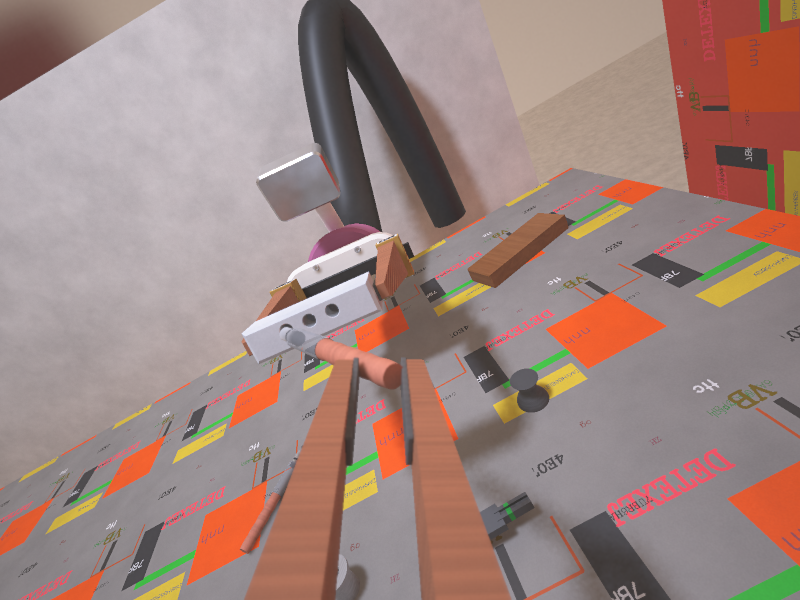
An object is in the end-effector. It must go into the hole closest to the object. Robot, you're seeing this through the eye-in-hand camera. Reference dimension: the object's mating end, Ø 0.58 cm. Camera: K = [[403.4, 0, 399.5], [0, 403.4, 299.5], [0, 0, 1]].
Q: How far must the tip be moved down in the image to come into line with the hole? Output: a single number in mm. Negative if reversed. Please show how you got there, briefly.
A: Tip at (286, 333), hole at (286, 330)
Gap along the axis ≈ 10.0 mm
Pushed straight in, it lands at (291, 327)
Its miss has a component of 3.2 px up in the image
Scale that way ≈ 2.13 px/mm
Offset = 3.2 / 2.13 = 1.5 mm
Answer: 1.5
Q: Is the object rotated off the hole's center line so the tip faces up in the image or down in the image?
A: down
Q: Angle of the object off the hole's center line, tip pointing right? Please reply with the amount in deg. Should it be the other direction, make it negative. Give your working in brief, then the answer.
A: Tip at (286, 333)
50 mm back along its center line: (342, 356)
If it were straight, that would be at (247, 382)
The difference has a component of 89.4 px right
At about 3.18 px/mm, that's 89.4 / 3.18 = 28.1 mm
Its rear end leans asin(28.1 / 50) = 34° that way, so its tip points left
Answer: -34
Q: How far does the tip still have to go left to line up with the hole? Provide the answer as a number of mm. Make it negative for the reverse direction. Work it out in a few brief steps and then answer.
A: Tip at (286, 333), hole at (286, 330)
Gap along the axis ≈ 10.0 mm
Pushed straight in, it lands at (291, 327)
Its miss has a component of 4.7 px right
Scale that way ≈ 2.24 px/mm
Offset = 4.7 / 2.24 = 2.1 mm
Answer: 2.1
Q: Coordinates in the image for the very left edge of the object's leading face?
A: (279, 334)
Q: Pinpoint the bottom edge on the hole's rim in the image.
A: (287, 336)
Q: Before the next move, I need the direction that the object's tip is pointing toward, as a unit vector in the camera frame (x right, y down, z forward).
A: [-0.60, -0.08, 0.80]
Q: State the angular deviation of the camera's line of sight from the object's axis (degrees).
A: 23 degrees
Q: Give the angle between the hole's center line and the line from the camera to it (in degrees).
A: 21 degrees
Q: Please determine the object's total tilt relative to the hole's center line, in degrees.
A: 35 degrees
